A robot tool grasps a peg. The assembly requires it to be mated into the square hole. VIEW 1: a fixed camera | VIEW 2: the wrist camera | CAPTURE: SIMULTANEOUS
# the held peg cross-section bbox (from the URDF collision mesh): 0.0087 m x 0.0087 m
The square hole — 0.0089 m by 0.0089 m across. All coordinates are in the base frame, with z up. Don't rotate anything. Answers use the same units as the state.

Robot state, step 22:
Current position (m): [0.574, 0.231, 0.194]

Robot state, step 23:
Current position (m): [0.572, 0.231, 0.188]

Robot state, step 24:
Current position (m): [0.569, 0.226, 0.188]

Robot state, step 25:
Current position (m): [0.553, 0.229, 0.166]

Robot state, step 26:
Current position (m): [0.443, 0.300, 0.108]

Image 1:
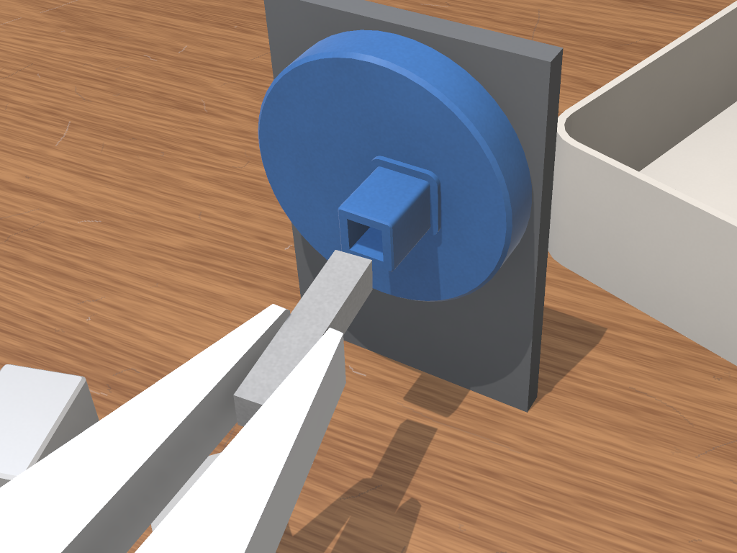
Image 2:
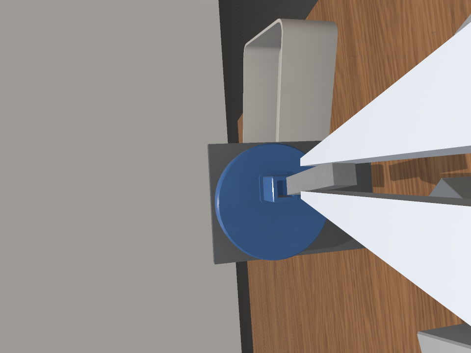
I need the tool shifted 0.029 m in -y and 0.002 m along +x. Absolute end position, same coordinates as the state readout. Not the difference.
[0.445, 0.271, 0.108]
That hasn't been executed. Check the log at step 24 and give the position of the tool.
[0.569, 0.226, 0.188]
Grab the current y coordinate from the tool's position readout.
0.300 m
